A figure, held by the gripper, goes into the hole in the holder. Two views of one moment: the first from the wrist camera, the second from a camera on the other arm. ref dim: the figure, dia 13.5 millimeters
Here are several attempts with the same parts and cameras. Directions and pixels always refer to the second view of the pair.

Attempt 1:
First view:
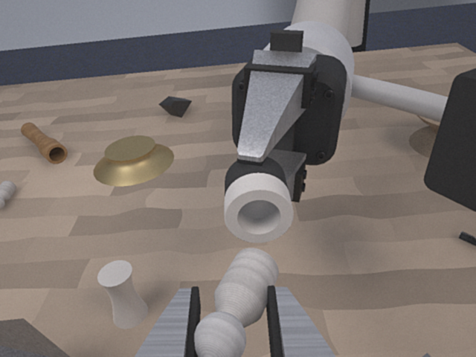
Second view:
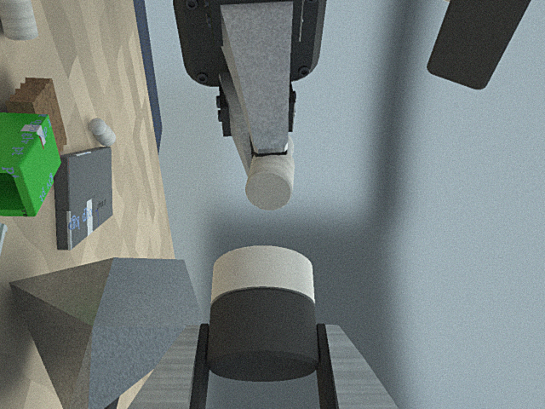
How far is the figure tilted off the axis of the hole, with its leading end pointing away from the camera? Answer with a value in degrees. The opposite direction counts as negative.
-22

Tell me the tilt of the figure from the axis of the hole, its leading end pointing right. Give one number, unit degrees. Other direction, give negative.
-5

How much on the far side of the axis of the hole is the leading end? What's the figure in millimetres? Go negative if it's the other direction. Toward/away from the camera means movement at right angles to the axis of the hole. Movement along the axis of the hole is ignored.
2

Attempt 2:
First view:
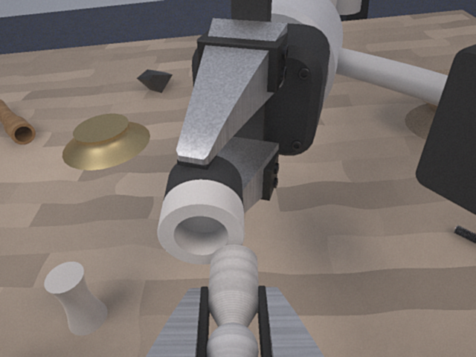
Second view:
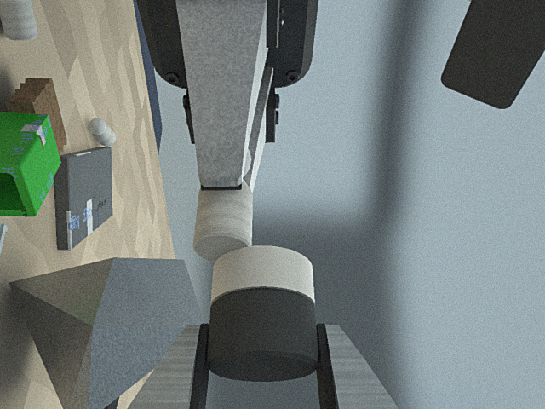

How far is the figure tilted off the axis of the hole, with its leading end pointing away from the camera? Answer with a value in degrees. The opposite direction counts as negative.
-2

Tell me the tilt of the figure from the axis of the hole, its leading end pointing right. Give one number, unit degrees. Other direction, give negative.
0

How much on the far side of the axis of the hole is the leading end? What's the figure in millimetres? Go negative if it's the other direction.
-9

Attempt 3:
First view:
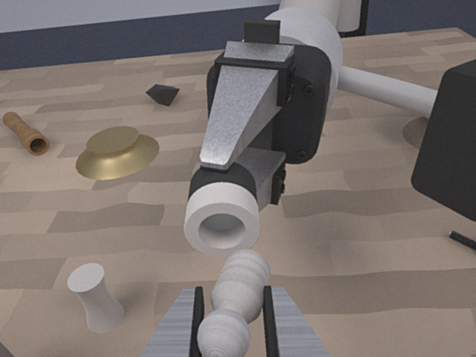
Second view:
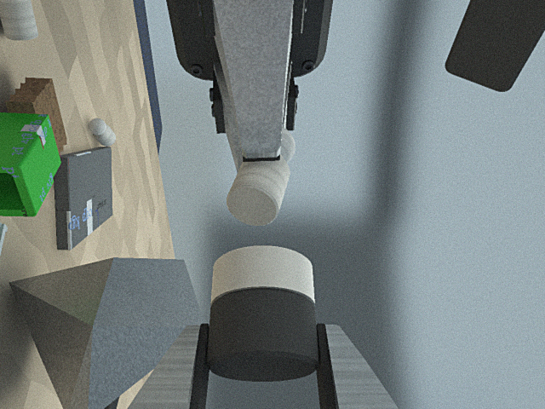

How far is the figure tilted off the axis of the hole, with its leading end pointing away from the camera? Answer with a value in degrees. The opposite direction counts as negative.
-14

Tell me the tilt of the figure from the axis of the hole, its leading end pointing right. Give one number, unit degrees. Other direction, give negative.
-13

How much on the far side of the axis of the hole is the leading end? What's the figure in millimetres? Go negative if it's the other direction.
-8

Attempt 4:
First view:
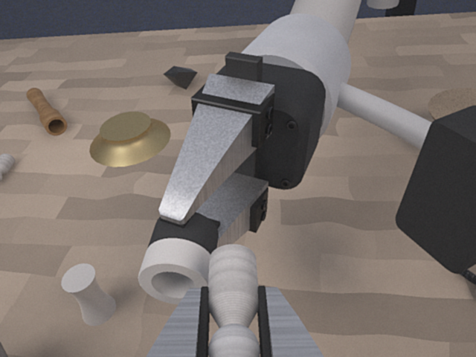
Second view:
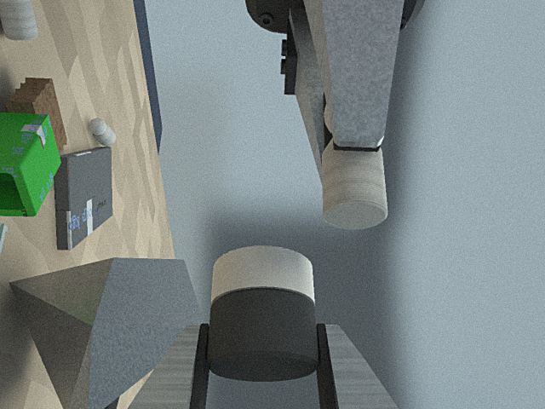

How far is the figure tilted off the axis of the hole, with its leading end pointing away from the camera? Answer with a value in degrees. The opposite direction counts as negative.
6

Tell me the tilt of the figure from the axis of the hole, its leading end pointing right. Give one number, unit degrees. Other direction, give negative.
-4

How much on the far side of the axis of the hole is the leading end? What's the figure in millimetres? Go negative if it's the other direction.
-18

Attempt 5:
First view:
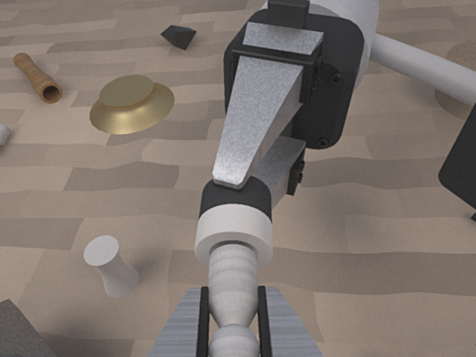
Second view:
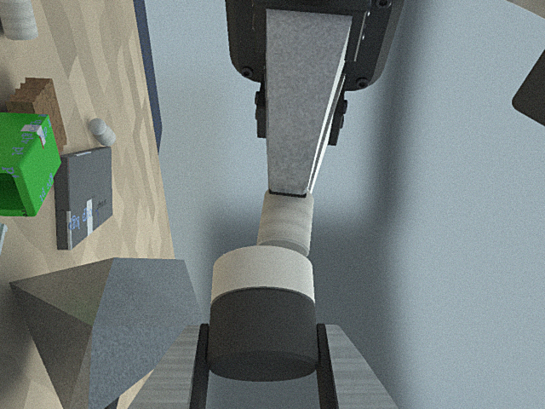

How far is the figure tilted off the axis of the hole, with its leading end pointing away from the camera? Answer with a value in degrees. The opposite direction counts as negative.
3

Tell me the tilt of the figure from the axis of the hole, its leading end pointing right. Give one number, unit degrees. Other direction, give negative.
-8

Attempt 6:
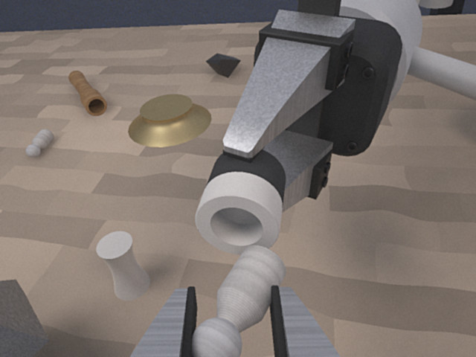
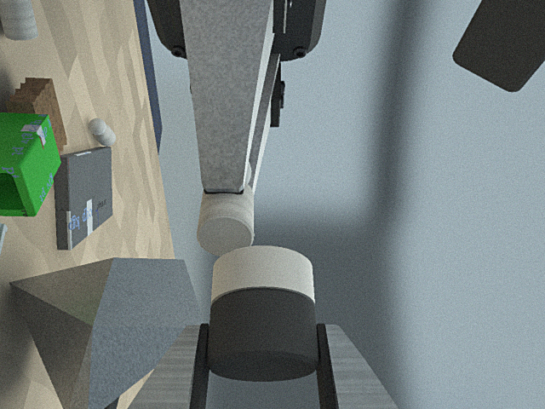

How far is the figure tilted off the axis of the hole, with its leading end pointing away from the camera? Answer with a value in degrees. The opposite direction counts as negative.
-18

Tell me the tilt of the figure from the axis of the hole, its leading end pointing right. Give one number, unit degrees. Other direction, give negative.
0

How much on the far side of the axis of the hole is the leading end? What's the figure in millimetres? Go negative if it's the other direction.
-8
